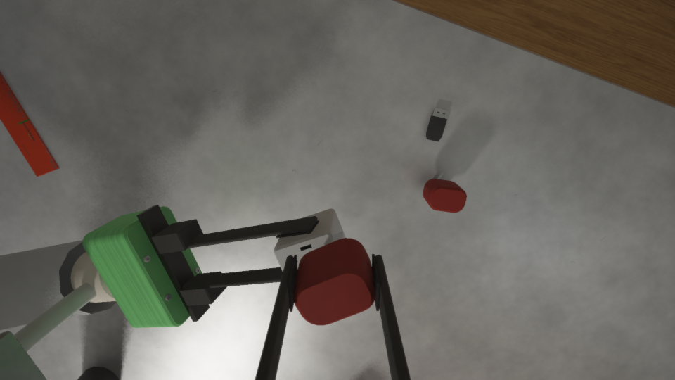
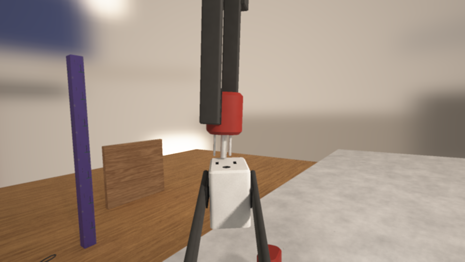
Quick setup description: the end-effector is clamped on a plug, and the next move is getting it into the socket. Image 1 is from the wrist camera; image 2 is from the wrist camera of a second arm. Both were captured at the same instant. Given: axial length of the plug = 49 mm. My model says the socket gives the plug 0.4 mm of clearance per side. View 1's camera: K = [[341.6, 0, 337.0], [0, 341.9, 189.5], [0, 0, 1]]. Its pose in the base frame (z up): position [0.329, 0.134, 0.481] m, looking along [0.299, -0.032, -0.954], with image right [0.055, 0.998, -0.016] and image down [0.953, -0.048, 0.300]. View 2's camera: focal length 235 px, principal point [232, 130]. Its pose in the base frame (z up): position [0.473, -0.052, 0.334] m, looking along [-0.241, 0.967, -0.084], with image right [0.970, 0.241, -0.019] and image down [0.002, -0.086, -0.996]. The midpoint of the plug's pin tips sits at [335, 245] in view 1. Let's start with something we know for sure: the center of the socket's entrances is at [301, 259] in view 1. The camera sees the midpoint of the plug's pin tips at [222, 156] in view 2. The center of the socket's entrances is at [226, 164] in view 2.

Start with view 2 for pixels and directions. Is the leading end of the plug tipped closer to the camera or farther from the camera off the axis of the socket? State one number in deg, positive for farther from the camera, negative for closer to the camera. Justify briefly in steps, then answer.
If it were straight, the plug would be seen about 77° from end-on
It's seen about 79° from end-on
Its back end leans 79 - 77 = 2° farther from the camera, so its leading end points closer to the camera
Answer: -2
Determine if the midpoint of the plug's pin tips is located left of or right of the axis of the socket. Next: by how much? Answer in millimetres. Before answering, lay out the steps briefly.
Leading end at [222, 156], socket at [226, 164]
Gap along the axis ≈ 0.8 mm
Pushed straight in, it lands at [222, 157]
Its miss has a component of 3.5 px left
Scale that way ≈ 1.34 px/mm
Offset = 3.5 / 1.34 = 2.6 mm
Answer: Left, 2.6 mm
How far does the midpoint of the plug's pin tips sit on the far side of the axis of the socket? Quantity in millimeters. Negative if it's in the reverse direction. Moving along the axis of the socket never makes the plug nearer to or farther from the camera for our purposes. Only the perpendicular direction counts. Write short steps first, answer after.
View 2: leading end at [222, 156], socket at [226, 164]
View 1: leading end at [335, 245], socket at [301, 259]
Let g be the gap along the axis, d the offset away from view 2's camera, and s the offset to the right in view 2
s ≈ -2.6 mm
In view 2 it looks 6.5 mm out along the axis: 0.97 g + 0.26 d = 6.5
In view 1 it looks 16.5 mm across the axis (right is positive): 0.81 d + 0.58 s = 16.5
Solving: g = 0.7 mm, d = 22.2 mm
Answer: 22.2
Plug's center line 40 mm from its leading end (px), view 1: [334, 287]
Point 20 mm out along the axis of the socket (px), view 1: [296, 277]
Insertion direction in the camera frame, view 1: [0.05, -0.31, 0.95]
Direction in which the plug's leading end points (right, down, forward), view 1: [0.00, -0.35, 0.94]
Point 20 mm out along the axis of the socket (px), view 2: [225, 136]
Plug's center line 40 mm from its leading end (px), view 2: [224, 105]
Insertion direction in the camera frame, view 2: [0.02, 0.99, 0.12]
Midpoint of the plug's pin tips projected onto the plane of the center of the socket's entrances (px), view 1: [335, 245]
